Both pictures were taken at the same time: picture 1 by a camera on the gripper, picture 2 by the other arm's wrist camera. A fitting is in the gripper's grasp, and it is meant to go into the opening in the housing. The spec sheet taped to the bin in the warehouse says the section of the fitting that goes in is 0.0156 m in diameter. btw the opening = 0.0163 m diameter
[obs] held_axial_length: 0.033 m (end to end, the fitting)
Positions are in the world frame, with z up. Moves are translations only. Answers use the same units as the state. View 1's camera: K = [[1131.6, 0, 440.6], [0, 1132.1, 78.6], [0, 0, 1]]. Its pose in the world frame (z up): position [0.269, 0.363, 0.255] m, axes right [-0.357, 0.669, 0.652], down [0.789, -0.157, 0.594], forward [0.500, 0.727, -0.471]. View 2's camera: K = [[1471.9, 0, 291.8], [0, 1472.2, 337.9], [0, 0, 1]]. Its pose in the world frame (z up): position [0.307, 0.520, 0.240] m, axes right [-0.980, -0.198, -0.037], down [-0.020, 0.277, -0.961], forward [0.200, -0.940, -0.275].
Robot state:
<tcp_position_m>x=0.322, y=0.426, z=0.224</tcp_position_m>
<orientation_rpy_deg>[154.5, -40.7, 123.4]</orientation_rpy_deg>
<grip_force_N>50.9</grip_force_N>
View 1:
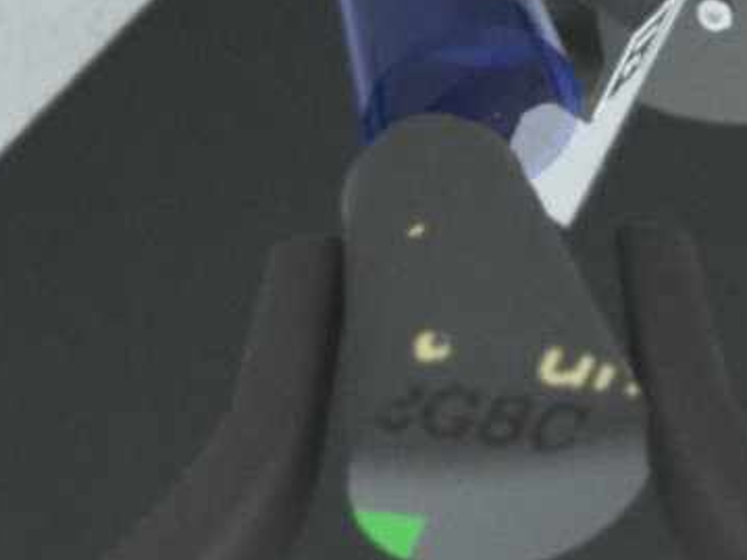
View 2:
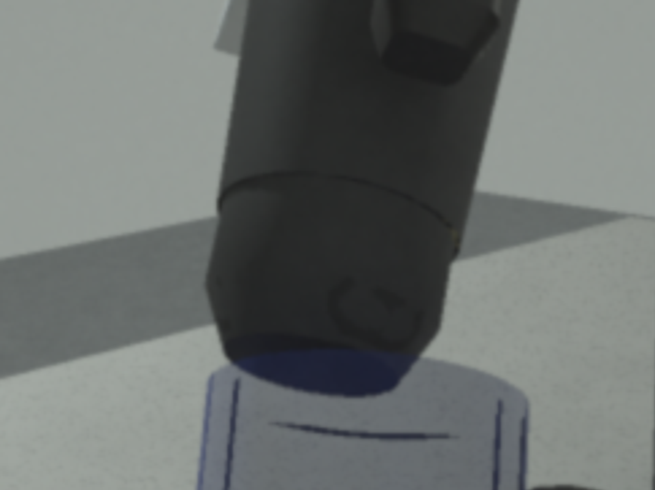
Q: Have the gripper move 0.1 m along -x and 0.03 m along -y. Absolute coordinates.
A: x=0.222, y=0.396, z=0.224
